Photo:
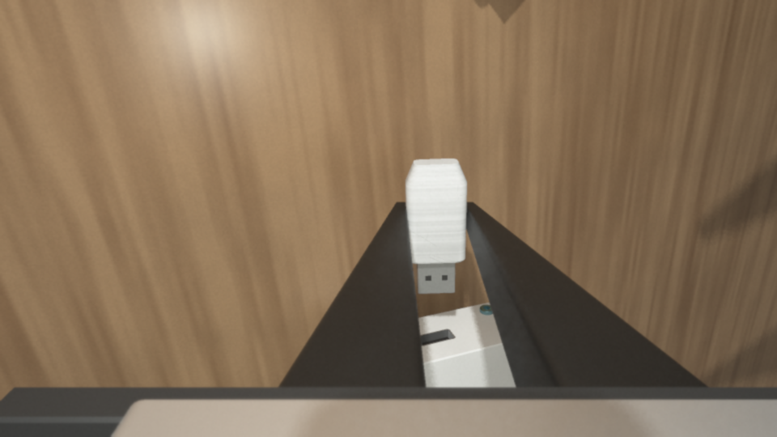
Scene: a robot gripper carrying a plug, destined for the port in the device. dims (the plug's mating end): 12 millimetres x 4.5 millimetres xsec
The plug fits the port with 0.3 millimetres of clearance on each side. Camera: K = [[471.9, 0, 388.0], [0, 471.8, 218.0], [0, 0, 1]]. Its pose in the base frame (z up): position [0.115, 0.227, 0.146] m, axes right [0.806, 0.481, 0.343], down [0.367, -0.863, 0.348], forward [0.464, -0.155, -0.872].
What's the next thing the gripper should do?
Turn the plug 20.1 degrees counterclockwise, as seen from its tail end. Then slide it straight in.
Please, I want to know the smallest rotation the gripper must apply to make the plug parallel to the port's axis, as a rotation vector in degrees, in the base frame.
[2, 1, -1]
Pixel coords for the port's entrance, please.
[435, 337]
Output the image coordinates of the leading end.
[435, 290]
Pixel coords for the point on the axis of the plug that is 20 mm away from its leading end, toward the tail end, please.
[435, 234]
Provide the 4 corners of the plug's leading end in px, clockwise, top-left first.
[417, 287], [453, 286], [455, 293], [418, 294]
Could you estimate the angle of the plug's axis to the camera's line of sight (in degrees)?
60.9
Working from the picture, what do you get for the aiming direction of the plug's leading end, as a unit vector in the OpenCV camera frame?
[0.04, 0.94, 0.35]
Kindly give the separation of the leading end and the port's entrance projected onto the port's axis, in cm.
1.87
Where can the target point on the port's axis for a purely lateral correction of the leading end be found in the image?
[436, 290]
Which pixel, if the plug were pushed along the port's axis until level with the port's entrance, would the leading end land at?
[434, 337]
